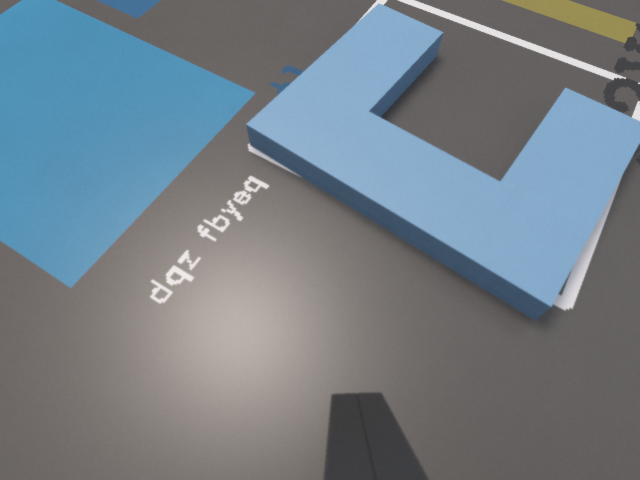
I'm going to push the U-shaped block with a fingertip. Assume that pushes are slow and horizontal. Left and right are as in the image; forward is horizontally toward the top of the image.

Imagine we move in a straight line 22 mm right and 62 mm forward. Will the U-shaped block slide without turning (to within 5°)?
Yes
